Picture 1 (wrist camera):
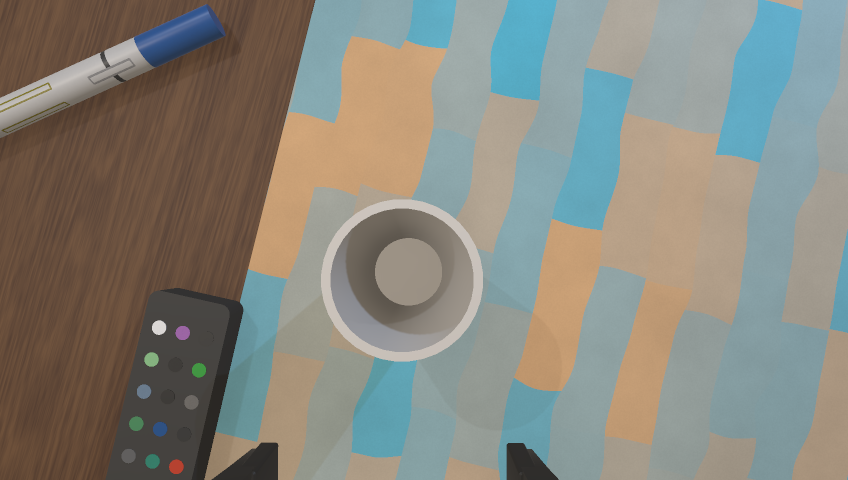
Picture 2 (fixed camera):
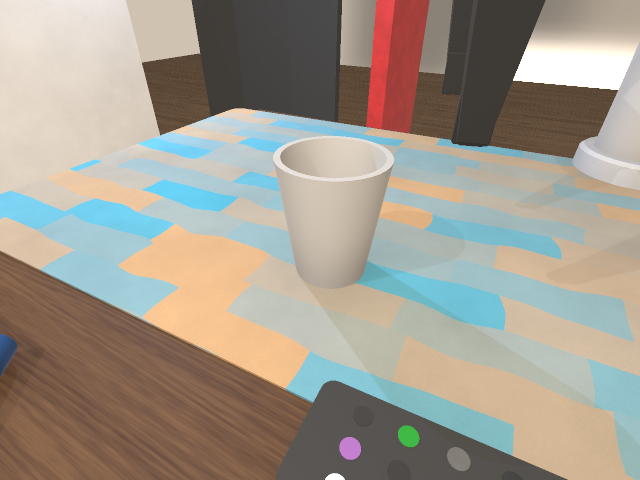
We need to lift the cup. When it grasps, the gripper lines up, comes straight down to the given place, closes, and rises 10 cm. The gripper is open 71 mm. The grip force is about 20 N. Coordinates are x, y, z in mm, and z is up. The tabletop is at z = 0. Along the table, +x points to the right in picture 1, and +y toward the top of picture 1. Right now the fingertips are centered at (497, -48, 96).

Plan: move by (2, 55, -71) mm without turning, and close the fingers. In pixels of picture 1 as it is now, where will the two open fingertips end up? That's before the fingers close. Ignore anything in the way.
(333, 274) and (482, 274)

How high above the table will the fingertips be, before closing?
24 mm

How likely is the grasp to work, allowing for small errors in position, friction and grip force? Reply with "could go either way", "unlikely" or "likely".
likely
